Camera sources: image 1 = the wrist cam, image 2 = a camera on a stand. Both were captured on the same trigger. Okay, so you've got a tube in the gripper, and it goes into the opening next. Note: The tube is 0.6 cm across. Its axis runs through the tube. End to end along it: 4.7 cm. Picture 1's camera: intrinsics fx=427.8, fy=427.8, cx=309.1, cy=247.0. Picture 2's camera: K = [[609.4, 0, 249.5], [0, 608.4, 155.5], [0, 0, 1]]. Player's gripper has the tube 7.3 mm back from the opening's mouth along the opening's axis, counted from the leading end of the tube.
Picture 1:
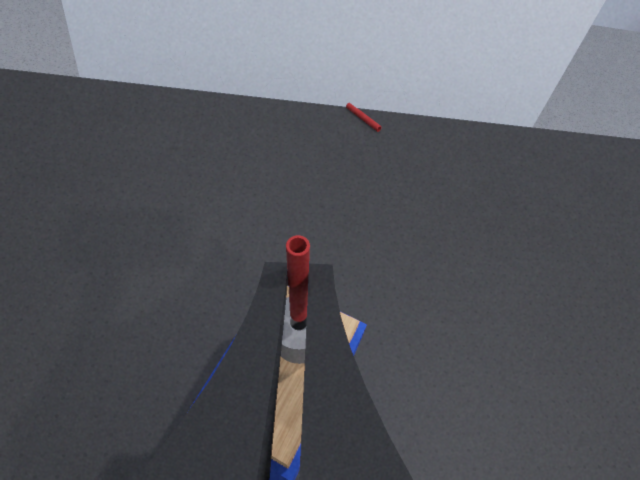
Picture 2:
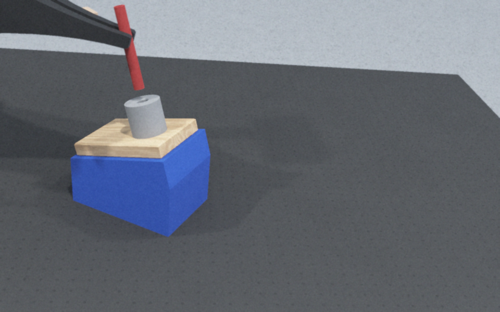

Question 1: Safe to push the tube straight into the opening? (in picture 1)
Yes. It's lined up and straight, so guide it straight in.
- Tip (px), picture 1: [298, 313]
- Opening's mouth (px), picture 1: [298, 321]
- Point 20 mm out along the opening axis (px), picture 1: [298, 299]
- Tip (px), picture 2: [139, 88]
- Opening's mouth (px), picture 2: [142, 100]
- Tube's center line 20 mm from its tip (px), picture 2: [130, 54]
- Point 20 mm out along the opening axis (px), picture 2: [133, 67]
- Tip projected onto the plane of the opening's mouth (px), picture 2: [142, 100]
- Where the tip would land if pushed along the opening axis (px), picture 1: [298, 320]
